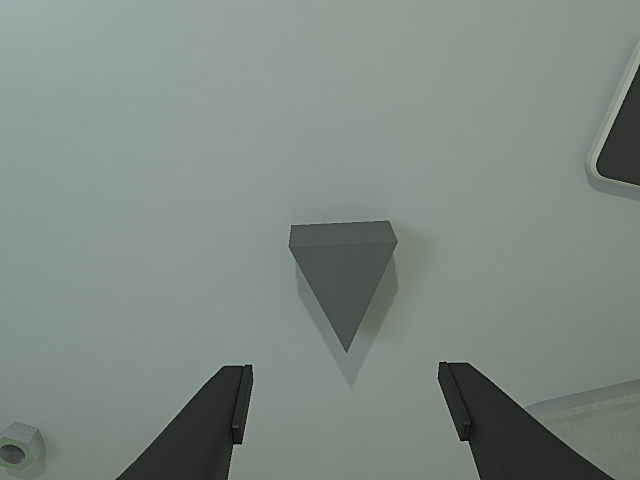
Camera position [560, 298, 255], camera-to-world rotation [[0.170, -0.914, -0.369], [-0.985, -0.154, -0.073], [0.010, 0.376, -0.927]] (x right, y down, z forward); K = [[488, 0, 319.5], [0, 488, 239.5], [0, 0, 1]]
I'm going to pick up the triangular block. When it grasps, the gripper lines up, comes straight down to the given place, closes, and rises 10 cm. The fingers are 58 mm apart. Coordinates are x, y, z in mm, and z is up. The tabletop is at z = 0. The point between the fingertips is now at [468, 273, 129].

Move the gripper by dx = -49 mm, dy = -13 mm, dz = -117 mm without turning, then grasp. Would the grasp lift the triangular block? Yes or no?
Yes
